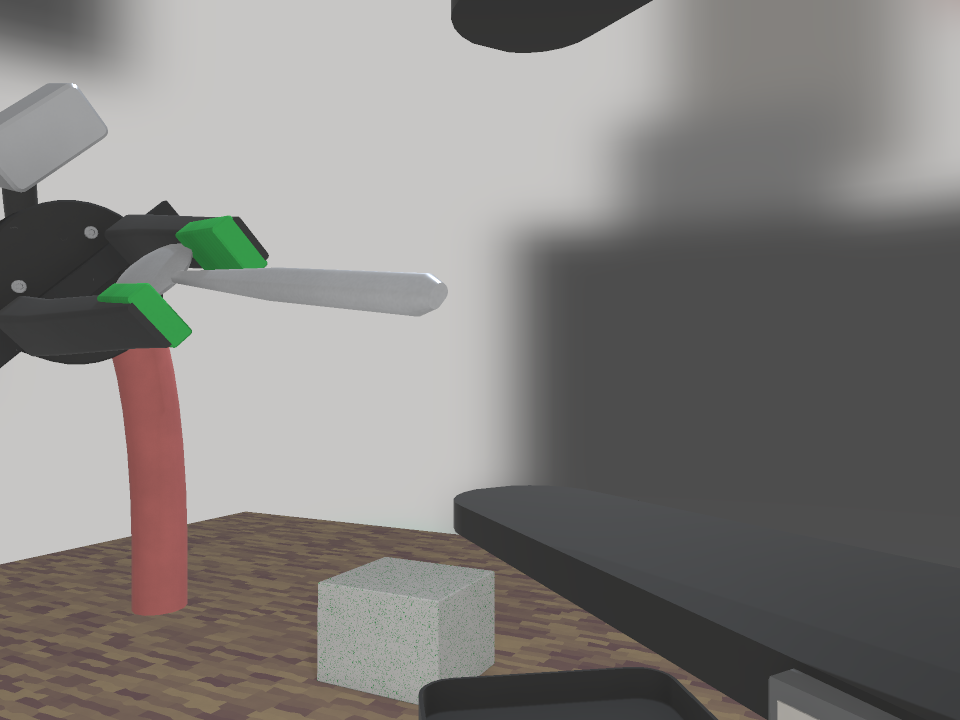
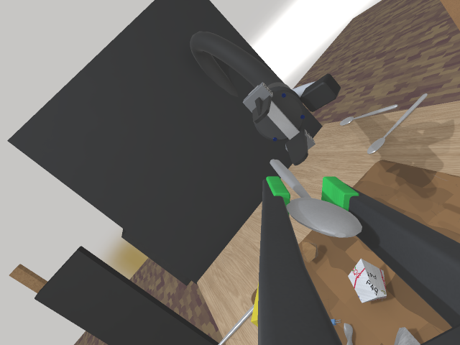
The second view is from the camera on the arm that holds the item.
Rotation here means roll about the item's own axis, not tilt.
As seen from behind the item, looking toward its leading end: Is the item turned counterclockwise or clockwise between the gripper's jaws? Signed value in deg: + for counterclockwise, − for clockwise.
-6

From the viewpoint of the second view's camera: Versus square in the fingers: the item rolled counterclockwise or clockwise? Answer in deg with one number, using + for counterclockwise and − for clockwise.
-6

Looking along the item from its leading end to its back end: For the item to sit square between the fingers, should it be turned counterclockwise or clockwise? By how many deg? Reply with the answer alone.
6 degrees clockwise

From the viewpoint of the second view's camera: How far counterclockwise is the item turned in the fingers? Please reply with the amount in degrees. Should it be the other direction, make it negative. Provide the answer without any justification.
-6
